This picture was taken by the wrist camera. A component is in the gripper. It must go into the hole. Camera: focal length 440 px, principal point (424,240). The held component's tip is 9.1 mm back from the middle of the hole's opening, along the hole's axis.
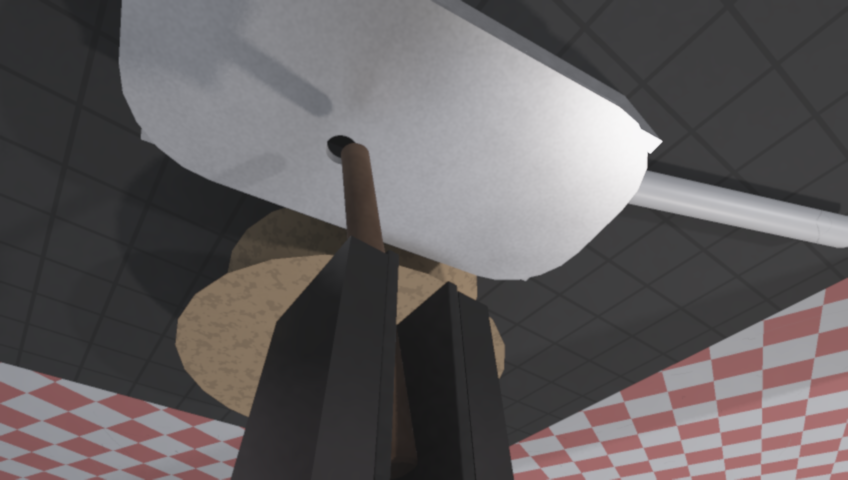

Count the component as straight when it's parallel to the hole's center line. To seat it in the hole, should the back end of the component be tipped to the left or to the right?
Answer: left
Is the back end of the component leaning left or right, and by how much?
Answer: Right, 10°
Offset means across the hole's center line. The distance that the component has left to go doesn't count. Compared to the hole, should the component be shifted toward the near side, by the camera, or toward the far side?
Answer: Toward the far side, 5.5 mm.
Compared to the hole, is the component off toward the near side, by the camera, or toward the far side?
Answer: Toward the near side, 5.5 mm.
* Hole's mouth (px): (342,150)
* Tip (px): (355,154)
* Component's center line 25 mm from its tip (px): (367,258)
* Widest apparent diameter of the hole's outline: 35 px
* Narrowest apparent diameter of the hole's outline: 29 px
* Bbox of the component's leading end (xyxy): [340, 141, 369, 165]
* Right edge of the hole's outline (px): (358,154)
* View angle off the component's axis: 33°
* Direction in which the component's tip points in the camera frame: [-0.17, -0.69, 0.70]
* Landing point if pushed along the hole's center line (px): (360,128)
